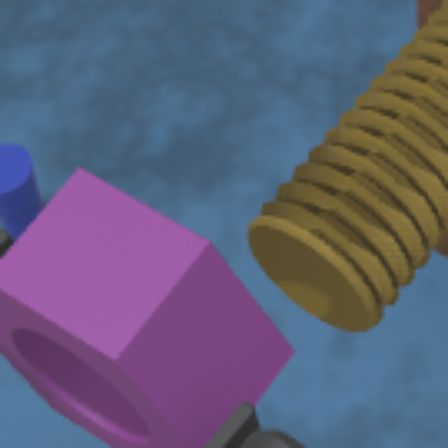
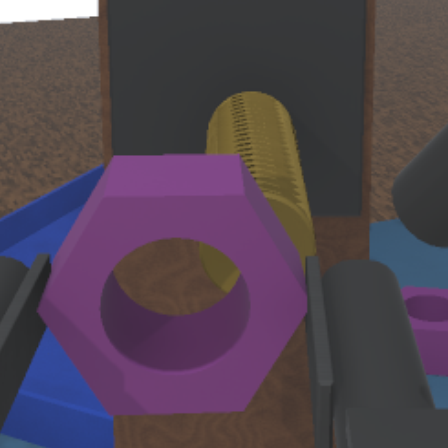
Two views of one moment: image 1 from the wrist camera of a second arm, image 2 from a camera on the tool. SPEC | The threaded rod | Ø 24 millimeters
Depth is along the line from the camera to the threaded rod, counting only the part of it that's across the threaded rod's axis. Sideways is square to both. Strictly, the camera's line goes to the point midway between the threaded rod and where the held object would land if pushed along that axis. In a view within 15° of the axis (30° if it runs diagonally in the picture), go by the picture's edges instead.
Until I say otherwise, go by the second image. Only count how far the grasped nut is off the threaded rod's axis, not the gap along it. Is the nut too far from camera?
No

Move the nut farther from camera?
Yes

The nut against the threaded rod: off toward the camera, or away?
toward the camera

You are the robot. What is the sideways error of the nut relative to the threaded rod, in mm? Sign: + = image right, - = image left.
-15 mm

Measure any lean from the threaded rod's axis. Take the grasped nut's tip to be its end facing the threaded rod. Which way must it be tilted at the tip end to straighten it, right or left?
right

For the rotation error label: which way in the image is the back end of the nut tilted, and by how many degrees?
Right, 2.3°

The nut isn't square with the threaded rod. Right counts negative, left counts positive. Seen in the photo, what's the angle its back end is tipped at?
-2.3°
